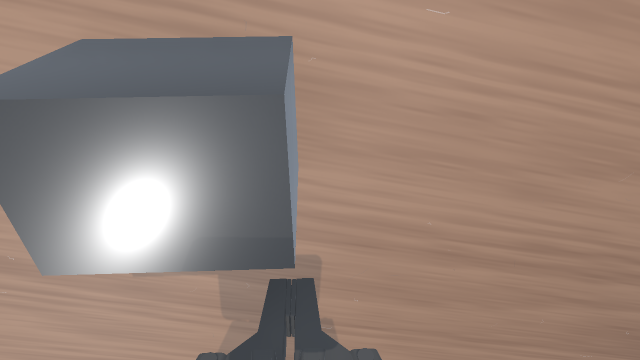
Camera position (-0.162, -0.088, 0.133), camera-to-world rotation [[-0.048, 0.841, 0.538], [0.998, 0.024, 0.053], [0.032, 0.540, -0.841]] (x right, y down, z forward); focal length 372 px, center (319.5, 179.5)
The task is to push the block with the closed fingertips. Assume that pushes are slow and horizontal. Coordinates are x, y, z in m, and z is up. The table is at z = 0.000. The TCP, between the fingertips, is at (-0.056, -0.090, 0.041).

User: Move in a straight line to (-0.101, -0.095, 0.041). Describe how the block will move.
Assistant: It slides, and turns counterclockwise by about 25° (seen from above).

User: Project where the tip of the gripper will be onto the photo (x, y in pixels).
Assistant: (276, 185)

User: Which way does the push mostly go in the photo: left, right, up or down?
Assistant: up

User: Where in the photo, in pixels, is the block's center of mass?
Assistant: (179, 144)

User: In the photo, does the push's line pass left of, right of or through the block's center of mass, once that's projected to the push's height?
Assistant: Right of it
